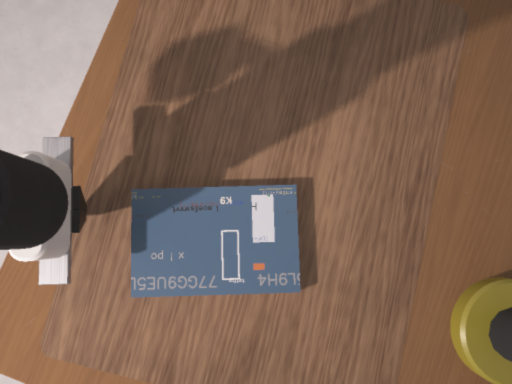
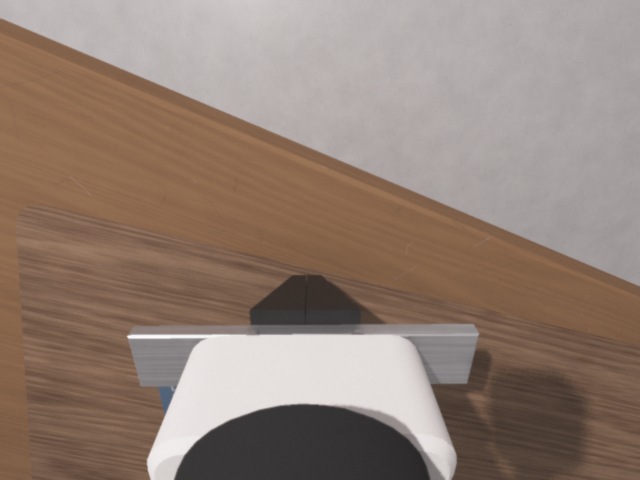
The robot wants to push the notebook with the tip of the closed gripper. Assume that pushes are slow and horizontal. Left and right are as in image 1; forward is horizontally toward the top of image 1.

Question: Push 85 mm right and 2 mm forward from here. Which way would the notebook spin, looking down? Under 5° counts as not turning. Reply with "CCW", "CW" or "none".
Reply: CW
